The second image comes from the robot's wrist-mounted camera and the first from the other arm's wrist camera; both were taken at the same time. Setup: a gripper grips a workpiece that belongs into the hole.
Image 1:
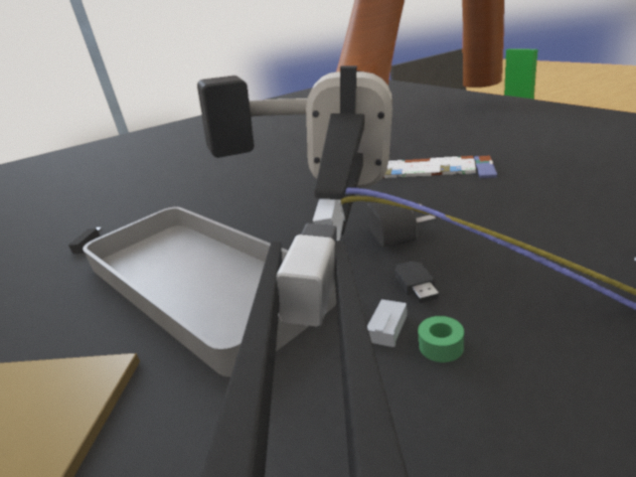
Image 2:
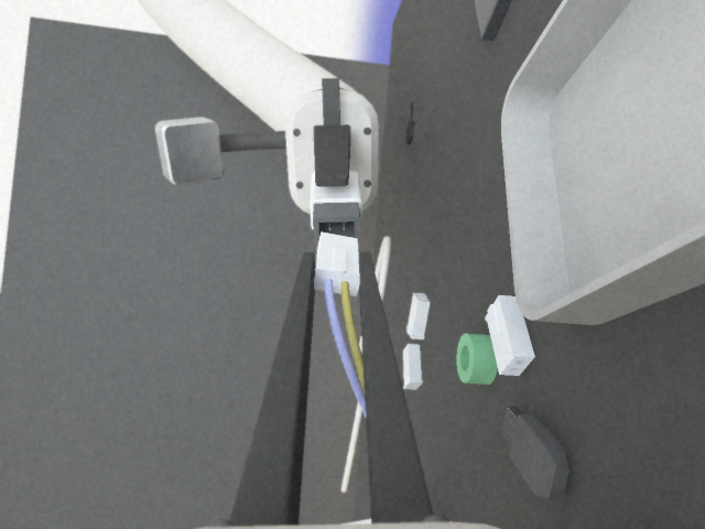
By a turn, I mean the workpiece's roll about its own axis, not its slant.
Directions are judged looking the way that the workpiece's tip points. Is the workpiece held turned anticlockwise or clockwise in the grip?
clockwise
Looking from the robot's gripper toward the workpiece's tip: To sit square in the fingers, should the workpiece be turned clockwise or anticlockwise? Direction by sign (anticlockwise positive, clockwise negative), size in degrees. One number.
12.7
